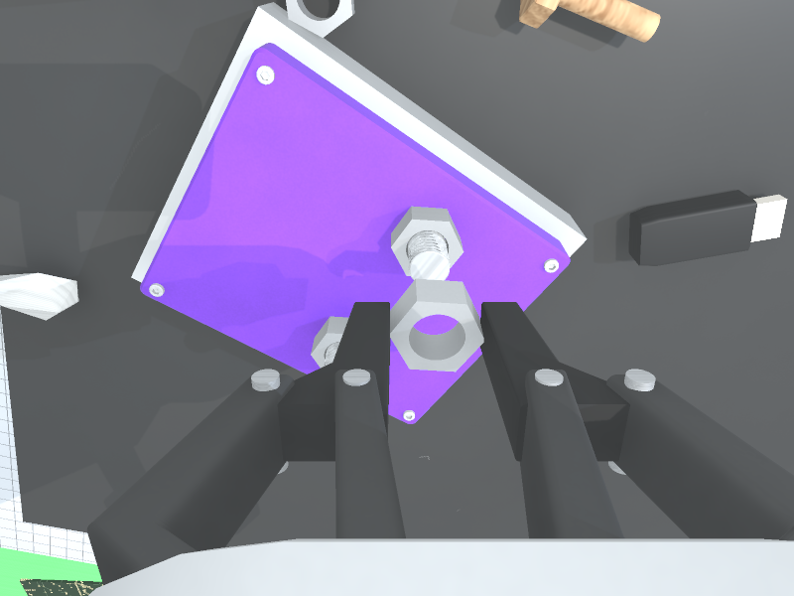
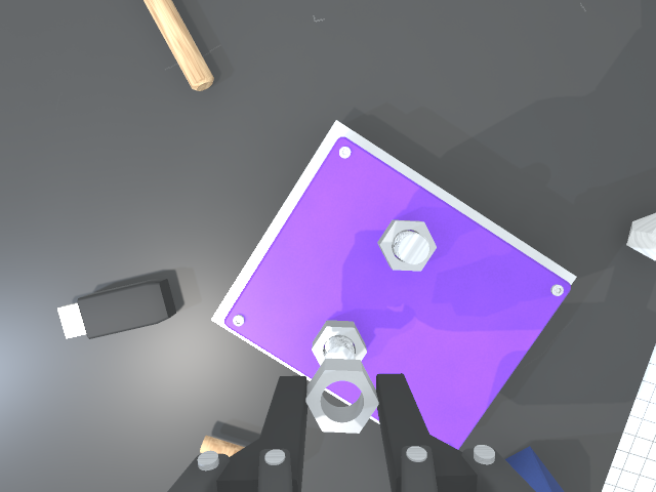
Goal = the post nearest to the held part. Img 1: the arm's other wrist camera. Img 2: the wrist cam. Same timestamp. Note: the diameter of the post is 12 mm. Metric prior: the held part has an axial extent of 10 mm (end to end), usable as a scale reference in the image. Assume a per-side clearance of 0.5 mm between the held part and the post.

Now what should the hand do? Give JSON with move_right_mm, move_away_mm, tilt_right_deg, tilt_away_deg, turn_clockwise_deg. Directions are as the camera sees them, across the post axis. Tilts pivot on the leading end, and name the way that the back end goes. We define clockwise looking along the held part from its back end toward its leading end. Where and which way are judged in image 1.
{"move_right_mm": -0.1, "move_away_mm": 0.4, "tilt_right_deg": 0, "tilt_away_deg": 0, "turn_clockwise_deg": 0}
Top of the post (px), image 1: (429, 269)
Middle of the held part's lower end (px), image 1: (434, 313)
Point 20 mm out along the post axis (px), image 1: (433, 308)
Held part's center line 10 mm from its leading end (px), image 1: (437, 337)
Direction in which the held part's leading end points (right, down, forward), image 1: [0.00, -0.53, 0.85]
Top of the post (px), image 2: (339, 361)
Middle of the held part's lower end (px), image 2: (341, 387)
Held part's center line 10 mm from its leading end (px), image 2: (342, 401)
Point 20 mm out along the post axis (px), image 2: (341, 383)
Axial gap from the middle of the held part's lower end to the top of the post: 23 mm
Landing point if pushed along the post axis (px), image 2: (340, 362)
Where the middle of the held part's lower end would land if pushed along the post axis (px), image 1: (429, 268)
